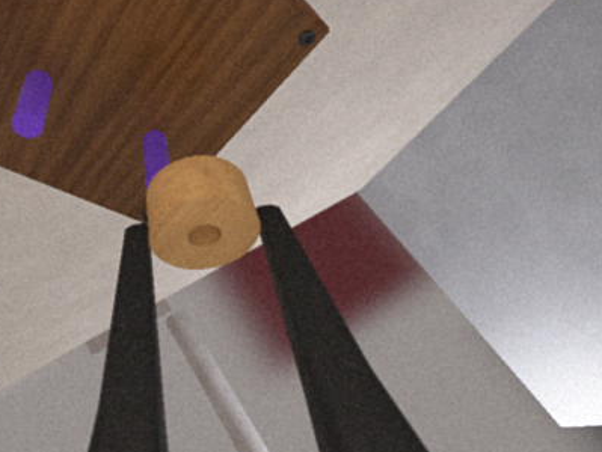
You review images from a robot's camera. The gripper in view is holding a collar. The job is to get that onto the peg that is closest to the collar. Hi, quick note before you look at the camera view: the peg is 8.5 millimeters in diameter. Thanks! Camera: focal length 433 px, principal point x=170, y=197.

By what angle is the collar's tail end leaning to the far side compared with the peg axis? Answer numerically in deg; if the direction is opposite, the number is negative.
0

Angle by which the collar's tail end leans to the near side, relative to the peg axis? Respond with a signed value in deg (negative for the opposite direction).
0

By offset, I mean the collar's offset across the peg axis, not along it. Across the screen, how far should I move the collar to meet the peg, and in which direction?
11 mm to the left

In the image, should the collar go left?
Yes

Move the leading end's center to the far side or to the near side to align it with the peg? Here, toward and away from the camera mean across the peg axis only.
Far side

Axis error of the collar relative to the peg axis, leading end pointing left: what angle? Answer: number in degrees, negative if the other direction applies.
0

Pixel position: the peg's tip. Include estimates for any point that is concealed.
x=158, y=184

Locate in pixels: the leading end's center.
x=197, y=194

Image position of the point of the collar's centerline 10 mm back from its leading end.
x=201, y=218

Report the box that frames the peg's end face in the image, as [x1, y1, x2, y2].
[145, 174, 171, 193]

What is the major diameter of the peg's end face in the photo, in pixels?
26

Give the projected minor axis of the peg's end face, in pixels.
19

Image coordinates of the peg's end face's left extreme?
x=145, y=186

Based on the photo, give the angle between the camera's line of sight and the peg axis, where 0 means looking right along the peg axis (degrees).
42

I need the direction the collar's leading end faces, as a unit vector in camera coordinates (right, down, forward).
[-0.08, -0.70, 0.71]

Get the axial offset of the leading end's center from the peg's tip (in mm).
11

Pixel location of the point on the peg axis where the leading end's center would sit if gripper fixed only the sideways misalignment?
x=161, y=209

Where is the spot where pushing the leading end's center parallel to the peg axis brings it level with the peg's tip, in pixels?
x=192, y=170

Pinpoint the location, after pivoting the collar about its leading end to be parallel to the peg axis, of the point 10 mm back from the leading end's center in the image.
x=201, y=218
